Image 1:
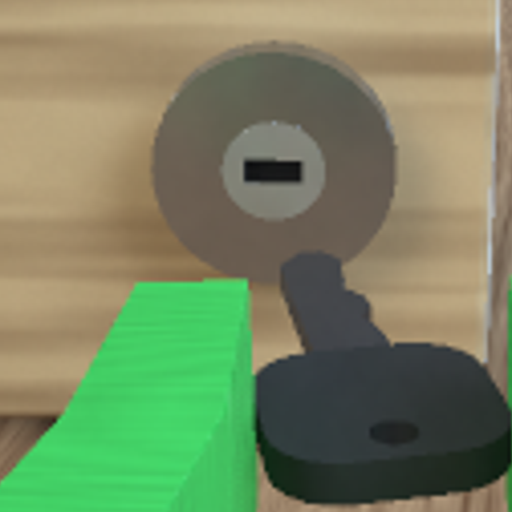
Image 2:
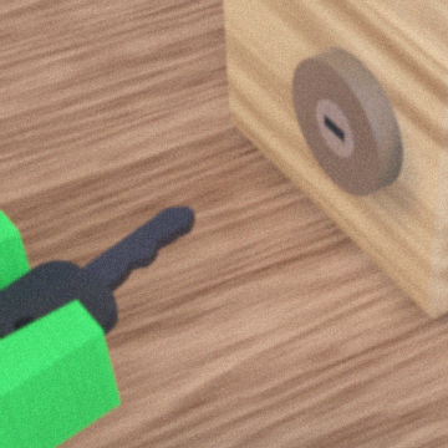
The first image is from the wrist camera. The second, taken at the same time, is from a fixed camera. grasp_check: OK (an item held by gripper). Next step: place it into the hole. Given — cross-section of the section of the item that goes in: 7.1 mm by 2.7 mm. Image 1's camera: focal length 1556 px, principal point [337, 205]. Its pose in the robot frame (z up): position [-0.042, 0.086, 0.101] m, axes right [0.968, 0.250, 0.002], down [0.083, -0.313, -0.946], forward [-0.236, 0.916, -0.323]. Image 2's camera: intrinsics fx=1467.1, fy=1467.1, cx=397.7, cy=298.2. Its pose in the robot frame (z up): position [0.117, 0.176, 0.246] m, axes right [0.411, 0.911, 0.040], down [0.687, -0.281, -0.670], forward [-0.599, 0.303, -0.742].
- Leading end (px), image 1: [310, 263]
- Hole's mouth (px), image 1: [273, 171]
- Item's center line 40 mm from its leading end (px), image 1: [392, 449]
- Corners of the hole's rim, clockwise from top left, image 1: [244, 159], [302, 160], [303, 182], [244, 182]
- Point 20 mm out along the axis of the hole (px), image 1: [263, 223]
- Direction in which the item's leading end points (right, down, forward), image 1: [-0.18, -0.33, 0.93]
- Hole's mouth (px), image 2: [334, 128]
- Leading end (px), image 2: [191, 213]
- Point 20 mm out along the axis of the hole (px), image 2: [254, 166]
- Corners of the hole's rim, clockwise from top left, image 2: [324, 113], [345, 132], [344, 143], [324, 124]
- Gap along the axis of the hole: 38.9 mm
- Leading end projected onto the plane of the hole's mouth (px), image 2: [351, 136]
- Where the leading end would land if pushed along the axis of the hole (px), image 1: [320, 154]

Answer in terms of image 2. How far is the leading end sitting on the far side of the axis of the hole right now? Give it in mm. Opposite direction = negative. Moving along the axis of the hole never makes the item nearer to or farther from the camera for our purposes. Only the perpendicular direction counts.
-5.7

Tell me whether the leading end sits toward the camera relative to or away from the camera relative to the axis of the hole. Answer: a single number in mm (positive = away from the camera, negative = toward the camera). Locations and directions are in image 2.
-5.7

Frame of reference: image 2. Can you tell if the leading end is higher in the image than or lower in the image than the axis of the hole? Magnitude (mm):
Lower, 2.9 mm

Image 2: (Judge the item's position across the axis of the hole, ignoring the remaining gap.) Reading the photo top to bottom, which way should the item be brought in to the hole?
Toward the top

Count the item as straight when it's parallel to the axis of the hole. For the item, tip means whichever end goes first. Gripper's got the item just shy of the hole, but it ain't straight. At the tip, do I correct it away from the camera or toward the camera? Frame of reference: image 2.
Toward

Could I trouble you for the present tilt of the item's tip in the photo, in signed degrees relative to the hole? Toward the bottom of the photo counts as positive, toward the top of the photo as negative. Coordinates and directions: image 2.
-9°

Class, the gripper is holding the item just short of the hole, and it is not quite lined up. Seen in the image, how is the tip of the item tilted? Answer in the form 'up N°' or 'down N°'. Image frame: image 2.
up 9°

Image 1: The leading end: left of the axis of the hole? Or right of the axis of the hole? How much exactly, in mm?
Right, 5.6 mm
